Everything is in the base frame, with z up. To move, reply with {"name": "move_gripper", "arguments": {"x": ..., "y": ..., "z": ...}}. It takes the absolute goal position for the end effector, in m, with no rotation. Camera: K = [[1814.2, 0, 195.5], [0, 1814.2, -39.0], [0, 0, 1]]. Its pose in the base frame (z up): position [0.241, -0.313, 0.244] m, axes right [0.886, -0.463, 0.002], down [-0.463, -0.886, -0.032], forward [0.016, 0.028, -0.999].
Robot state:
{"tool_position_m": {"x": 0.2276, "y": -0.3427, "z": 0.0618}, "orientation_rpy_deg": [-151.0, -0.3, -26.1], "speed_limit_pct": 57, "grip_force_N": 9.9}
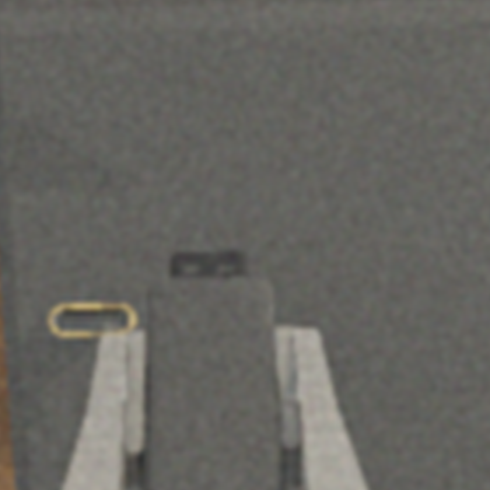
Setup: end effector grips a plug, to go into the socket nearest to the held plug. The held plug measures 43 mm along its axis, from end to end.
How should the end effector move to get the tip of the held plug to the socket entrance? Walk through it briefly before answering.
Now at {"x": 0.2276, "y": -0.3427, "z": 0.0618}
Move by {"x": -0.0155, "y": -0.0015, "z": -0.0128}
x: 0.2276 - 0.0155 = 0.2121
y: -0.3427 - 0.0015 = -0.3442
z: 0.0618 - 0.0128 = 0.0490
Answer: {"name": "move_gripper", "arguments": {"x": 0.2121, "y": -0.3442, "z": 0.0490}}
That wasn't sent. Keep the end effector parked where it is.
{"name": "move_gripper", "arguments": {"x": 0.2276, "y": -0.3427, "z": 0.0618}}
